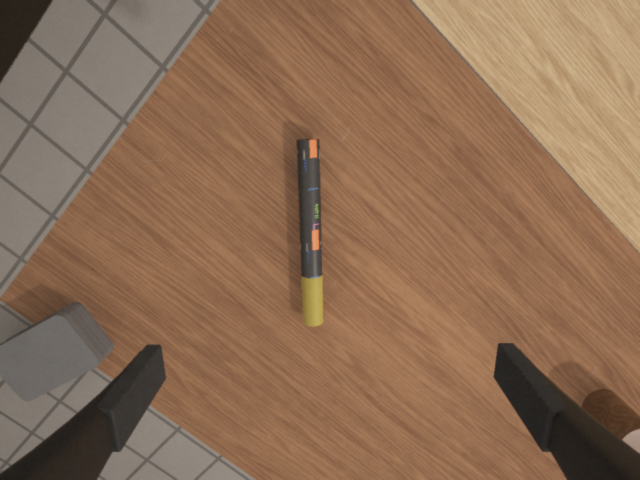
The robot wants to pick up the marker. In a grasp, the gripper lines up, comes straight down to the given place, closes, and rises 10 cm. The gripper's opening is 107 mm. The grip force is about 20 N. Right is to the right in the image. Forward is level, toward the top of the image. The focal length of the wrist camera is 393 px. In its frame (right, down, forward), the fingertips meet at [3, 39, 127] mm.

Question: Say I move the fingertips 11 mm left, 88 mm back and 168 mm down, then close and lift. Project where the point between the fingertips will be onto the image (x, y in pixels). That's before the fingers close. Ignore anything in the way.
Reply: [312, 333]

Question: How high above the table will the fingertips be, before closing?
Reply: 9 mm

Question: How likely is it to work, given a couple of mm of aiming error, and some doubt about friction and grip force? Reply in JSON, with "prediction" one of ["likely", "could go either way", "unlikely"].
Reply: {"prediction": "unlikely"}
